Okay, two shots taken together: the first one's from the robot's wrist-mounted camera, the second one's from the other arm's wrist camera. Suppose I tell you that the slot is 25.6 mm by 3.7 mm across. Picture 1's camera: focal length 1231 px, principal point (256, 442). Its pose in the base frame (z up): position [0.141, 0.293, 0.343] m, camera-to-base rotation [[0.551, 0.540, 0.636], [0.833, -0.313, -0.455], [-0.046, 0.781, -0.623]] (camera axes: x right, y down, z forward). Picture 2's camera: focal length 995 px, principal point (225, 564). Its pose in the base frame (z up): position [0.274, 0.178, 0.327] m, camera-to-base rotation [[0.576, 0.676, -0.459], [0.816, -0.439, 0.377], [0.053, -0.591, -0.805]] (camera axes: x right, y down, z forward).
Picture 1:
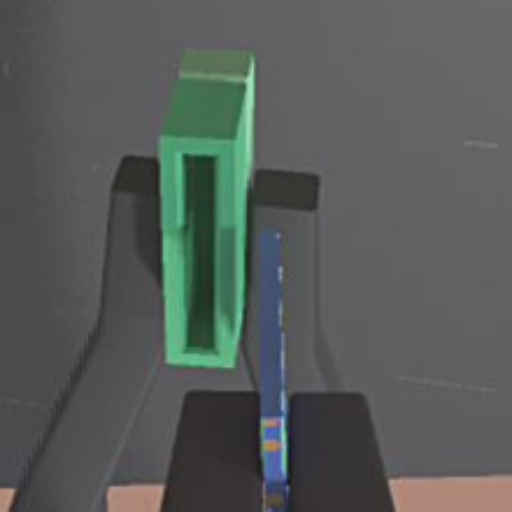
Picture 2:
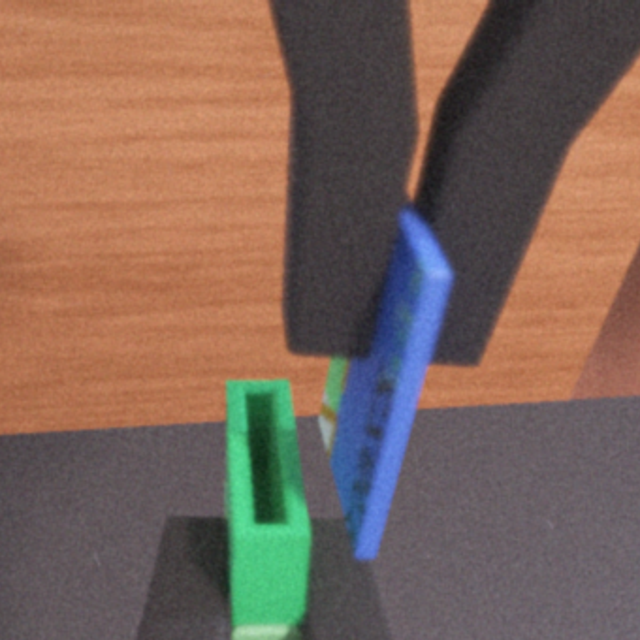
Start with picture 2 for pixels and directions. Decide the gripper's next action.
Swing the held memory card's tail end 5.0° left, pivoting on its leading end. Turn it 3.6° clockwise, as seen from its tail end. Shift the held memory card 9.4 mm left and 5.9 mm away from the camera. Then push it straight in.
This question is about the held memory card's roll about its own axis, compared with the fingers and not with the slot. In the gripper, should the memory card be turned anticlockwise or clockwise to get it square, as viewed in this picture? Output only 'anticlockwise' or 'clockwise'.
clockwise
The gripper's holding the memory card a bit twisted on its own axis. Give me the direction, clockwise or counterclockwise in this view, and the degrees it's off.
Counterclockwise, 3.6°
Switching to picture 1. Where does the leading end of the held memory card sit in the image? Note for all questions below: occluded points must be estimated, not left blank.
(272, 318)
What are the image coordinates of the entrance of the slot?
(198, 259)
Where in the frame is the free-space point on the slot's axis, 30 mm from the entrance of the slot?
(160, 432)
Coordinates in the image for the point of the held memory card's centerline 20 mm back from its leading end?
(274, 431)
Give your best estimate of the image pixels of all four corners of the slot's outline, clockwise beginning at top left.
(180, 156), (214, 158), (215, 351), (184, 349)
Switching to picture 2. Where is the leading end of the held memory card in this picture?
(344, 485)
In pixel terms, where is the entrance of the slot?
(264, 450)
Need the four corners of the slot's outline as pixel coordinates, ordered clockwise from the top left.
(244, 389), (273, 389), (288, 521), (254, 522)
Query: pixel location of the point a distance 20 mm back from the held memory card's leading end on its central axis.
(380, 327)
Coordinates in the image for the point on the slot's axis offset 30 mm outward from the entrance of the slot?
(274, 199)
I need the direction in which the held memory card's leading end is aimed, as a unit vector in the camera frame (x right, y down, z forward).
[-0.09, 0.72, 0.69]
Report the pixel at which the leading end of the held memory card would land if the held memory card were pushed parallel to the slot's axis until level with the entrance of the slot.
(344, 487)
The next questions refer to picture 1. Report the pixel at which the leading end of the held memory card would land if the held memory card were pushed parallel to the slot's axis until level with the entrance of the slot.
(272, 316)
